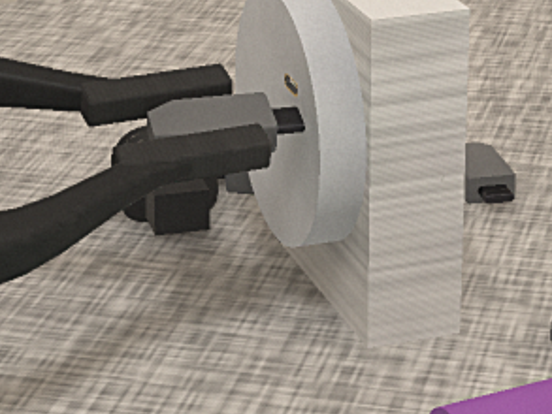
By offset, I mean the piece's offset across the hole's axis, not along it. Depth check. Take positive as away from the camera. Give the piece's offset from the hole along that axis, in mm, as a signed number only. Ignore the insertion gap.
-5

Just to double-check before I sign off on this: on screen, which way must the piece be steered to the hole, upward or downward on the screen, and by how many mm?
Upward, 8 mm

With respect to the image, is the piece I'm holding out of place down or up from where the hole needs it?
down

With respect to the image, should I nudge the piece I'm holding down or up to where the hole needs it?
up

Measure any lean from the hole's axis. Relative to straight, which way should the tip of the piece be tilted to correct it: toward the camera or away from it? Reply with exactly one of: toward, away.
away

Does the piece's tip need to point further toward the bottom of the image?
No

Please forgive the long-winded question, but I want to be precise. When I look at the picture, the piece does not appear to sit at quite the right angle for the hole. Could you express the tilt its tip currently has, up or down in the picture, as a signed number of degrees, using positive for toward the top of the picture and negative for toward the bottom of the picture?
-2°
